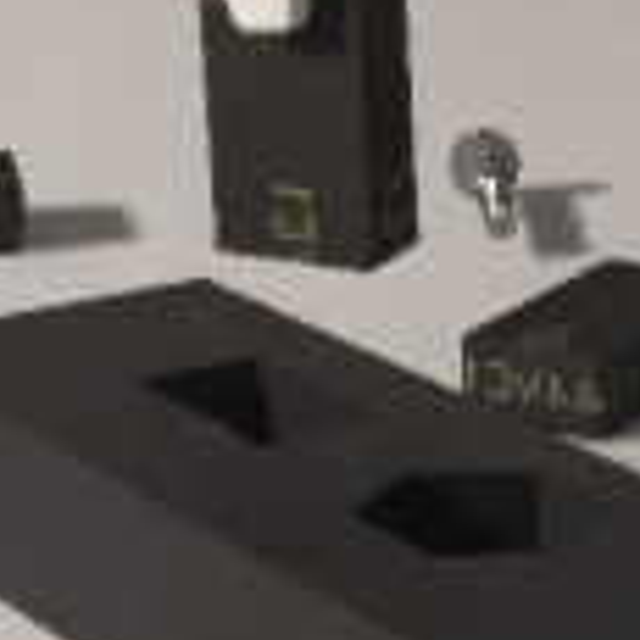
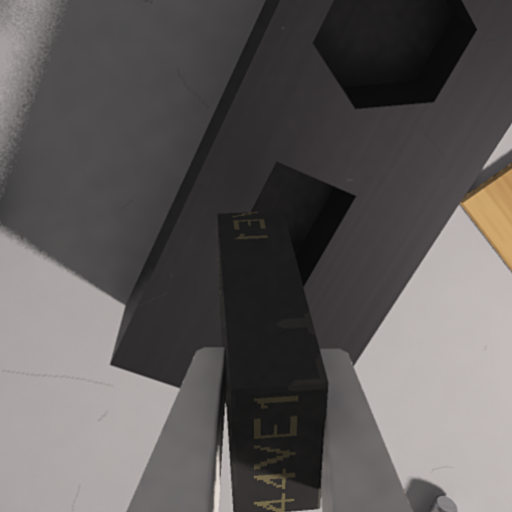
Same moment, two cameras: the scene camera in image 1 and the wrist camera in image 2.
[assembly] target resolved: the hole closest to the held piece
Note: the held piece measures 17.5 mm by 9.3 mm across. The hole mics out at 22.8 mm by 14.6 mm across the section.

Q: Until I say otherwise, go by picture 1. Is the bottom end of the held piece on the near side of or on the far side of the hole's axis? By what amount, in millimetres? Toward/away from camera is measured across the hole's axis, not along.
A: far side, 3.9 mm

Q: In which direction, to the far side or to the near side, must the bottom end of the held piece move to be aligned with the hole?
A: near side

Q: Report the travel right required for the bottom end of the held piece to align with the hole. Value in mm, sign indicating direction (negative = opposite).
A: -5.7

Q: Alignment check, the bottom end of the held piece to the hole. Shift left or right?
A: left

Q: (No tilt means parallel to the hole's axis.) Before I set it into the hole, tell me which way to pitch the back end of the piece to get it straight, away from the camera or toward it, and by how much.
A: Away from the camera by 2.2°

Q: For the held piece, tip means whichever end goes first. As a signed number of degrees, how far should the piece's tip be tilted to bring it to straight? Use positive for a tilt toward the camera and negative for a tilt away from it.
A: +2.2°

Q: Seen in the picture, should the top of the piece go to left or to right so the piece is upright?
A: right

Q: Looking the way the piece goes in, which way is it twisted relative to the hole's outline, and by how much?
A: Counterclockwise, 25.1°

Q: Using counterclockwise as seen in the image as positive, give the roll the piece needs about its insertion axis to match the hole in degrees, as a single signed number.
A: -25.1
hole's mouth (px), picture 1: x=259, y=399
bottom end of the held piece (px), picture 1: x=317, y=249
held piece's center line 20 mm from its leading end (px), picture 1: x=305, y=51
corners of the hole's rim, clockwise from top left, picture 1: x=133, y=380, x=256, y=355, x=389, y=418, x=261, y=446
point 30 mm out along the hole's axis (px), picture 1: x=258, y=100
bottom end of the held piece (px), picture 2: x=250, y=263
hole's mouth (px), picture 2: x=286, y=235
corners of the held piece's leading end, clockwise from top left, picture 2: x=217, y=212, x=282, y=209, x=280, y=310, x=219, y=314
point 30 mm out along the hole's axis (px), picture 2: x=301, y=345
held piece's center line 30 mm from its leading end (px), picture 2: x=272, y=411
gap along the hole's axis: 14.0 mm
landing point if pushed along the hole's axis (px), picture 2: x=248, y=220
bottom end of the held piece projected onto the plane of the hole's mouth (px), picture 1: x=317, y=386

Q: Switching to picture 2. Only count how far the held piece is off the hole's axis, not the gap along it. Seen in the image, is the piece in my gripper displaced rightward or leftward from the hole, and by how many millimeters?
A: Leftward, 6.0 mm

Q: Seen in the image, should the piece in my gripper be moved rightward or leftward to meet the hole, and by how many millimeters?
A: Rightward, 6.0 mm
